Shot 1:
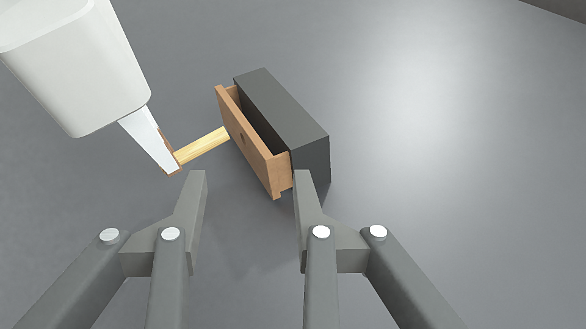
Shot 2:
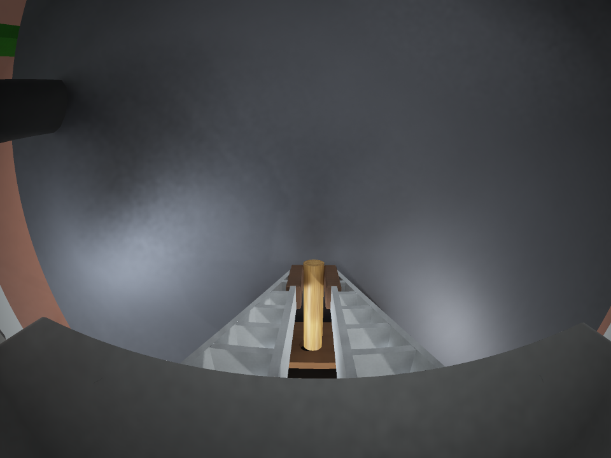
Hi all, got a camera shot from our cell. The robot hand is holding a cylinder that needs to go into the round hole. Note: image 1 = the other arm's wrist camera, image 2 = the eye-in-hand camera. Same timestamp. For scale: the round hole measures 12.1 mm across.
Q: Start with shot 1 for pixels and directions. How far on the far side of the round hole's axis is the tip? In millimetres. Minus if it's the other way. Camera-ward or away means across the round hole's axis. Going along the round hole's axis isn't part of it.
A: -4
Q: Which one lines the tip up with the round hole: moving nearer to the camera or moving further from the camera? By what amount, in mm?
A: further, 4 mm
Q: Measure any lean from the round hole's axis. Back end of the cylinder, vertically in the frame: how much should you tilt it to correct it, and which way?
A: 8°, up
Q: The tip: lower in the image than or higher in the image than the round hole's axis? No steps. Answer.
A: higher
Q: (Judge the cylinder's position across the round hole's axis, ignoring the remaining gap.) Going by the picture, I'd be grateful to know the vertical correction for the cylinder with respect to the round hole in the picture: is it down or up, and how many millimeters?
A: Down, 10 mm
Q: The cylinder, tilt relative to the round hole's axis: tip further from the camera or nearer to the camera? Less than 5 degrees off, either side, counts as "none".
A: nearer
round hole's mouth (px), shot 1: [243, 139]
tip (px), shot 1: [226, 132]
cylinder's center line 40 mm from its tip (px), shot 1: [180, 157]
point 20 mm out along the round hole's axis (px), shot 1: [219, 148]
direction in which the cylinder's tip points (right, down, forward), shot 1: [0.86, -0.49, 0.14]
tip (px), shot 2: [312, 345]
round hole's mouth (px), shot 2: [308, 344]
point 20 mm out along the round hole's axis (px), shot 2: [308, 324]
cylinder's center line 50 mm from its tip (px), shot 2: [313, 273]
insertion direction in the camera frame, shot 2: [0.00, 0.93, 0.37]
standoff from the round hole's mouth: 11 mm
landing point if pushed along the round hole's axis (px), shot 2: [312, 355]
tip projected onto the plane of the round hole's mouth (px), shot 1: [239, 127]
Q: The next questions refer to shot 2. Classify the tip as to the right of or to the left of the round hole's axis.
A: right
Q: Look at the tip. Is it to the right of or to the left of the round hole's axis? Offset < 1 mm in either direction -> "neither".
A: right
